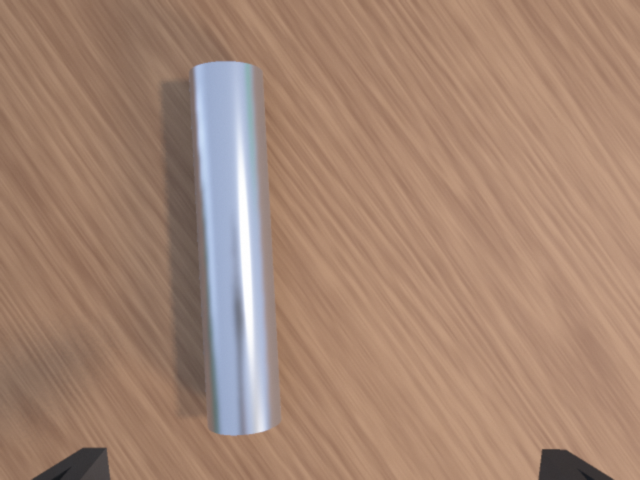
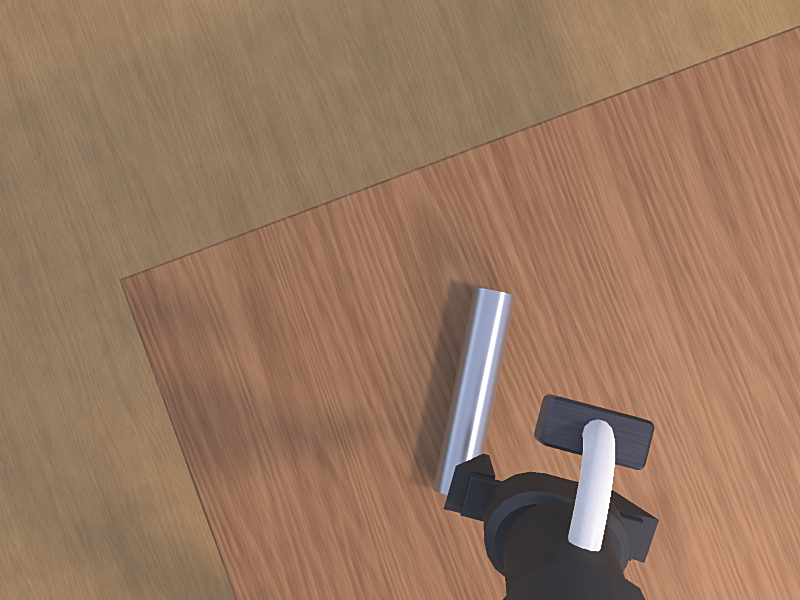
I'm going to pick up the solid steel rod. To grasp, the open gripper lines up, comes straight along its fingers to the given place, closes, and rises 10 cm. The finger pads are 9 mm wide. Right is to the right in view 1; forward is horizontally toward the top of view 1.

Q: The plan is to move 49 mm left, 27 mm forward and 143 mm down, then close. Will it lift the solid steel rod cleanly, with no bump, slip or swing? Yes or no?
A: Yes
